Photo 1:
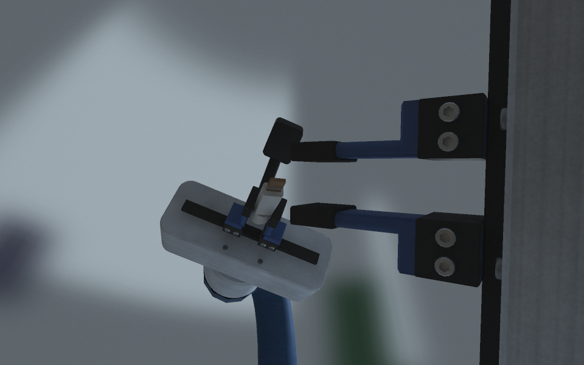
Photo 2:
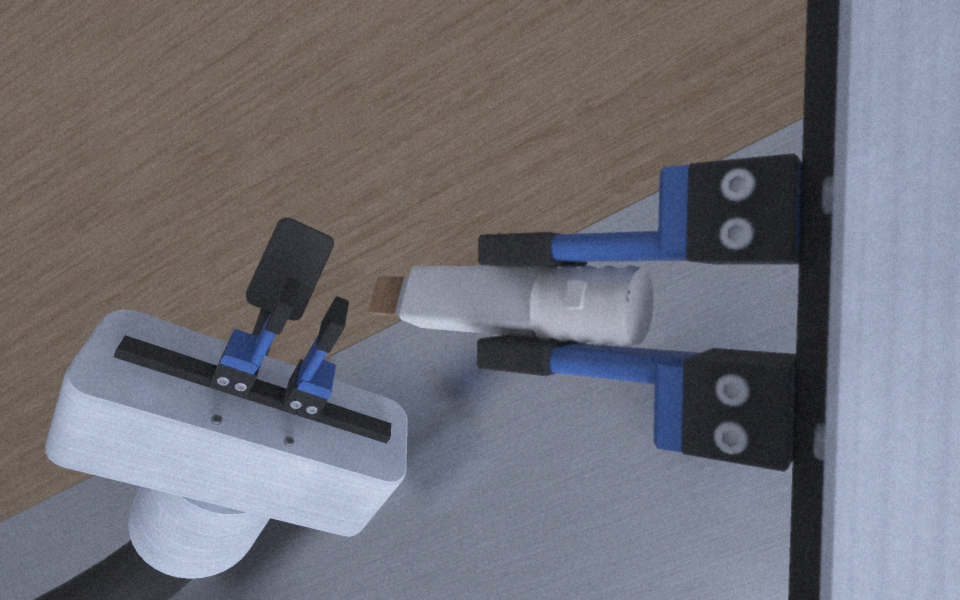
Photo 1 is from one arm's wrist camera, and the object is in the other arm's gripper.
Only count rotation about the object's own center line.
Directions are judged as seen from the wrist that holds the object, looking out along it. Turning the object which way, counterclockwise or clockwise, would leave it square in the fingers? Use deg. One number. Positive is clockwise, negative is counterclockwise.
-19
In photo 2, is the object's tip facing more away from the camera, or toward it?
Away
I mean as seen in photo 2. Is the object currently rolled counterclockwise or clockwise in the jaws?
Clockwise
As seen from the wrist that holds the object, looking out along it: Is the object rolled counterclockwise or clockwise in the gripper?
Clockwise
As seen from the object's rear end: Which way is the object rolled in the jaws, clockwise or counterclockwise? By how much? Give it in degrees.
Clockwise, 19°
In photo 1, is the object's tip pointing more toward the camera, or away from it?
Toward
